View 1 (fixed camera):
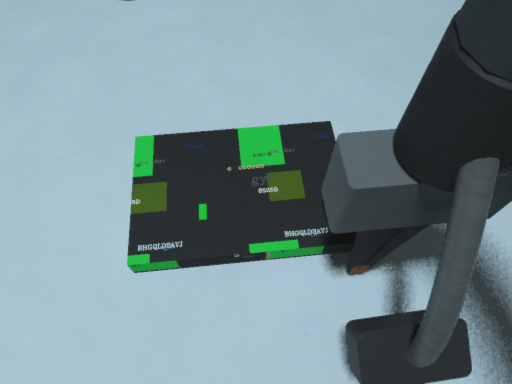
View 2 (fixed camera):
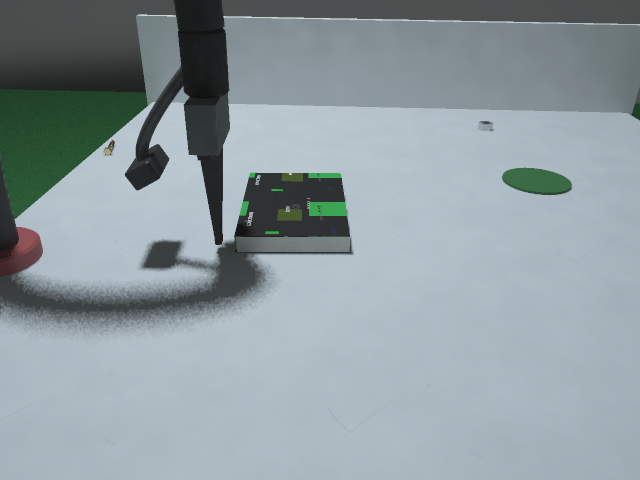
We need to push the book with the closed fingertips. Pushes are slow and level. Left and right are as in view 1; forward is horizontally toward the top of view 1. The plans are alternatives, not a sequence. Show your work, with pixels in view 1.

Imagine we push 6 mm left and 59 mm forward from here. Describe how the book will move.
Center of mass: (239, 191)
Path: (355, 268) to (341, 209)
Looking along the push, its line passes 96 mm right of the center of mass.
Pushing on the right turns it counterclockwise.
Answer: It slides, and turns counterclockwise by about 15° (seen from above).

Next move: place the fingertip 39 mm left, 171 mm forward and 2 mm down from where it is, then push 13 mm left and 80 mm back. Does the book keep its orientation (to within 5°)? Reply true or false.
Center of mass: (239, 191)
Path: (300, 119) to (291, 181)
Looking along the push, its line passes 49 mm left of the center of mass.
Pushing on the left turns it clockwise.
Answer: false

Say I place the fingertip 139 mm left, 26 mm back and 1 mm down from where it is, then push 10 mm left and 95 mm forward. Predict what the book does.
Center of mass: (239, 191)
Path: (196, 298) to (194, 200)
Looking along the push, its line passes 45 mm left of the center of mass.
Pushing on the left turns it clockwise.
Answer: It slides, and turns clockwise by about 20° (seen from above).

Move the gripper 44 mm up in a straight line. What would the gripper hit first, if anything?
Path of the gripper's tip: (355, 268) to (368, 251)
Height above the table: 11 mm to 55 mm
Nothing is in the way.
Answer: Nothing

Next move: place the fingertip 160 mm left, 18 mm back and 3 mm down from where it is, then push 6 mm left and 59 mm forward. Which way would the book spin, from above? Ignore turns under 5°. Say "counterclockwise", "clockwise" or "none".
Center of mass: (239, 191)
Path: (173, 290) to (173, 228)
Looking along the push, its line passes 66 mm left of the center of mass.
Pushing on the left turns it clockwise.
Answer: clockwise

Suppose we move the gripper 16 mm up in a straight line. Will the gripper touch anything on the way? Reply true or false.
Path of the gripper's tip: (355, 268) to (360, 263)
Height above the table: 11 mm to 26 mm
Nothing is in the way.
Answer: false
